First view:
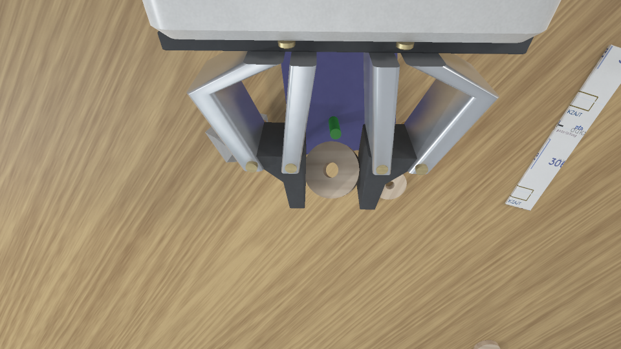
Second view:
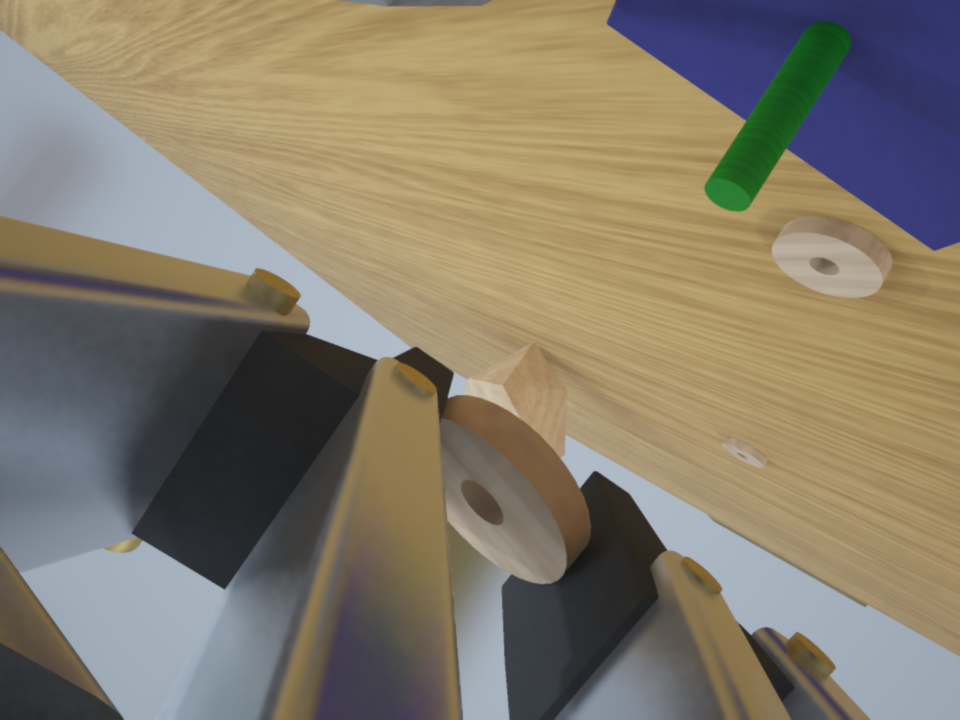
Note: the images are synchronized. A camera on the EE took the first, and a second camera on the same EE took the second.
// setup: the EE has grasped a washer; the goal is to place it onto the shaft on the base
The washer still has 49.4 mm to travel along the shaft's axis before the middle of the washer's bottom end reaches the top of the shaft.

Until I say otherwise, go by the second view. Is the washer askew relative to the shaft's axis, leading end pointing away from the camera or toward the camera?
away
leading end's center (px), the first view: (333, 170)
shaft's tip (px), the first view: (335, 134)
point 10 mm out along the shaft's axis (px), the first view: (336, 139)
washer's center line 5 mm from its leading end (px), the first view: (330, 169)
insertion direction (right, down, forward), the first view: [0.02, -0.44, 0.90]
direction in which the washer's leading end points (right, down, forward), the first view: [0.32, 0.00, 0.95]
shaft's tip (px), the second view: (726, 195)
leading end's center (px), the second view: (507, 476)
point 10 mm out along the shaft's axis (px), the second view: (690, 252)
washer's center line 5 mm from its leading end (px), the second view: (482, 501)
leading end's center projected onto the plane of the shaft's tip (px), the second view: (700, 182)
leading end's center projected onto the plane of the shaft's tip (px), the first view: (329, 136)
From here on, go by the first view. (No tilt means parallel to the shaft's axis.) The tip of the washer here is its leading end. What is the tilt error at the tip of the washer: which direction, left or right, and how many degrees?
Right, 13°
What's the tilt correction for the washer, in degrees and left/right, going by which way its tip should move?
13° left
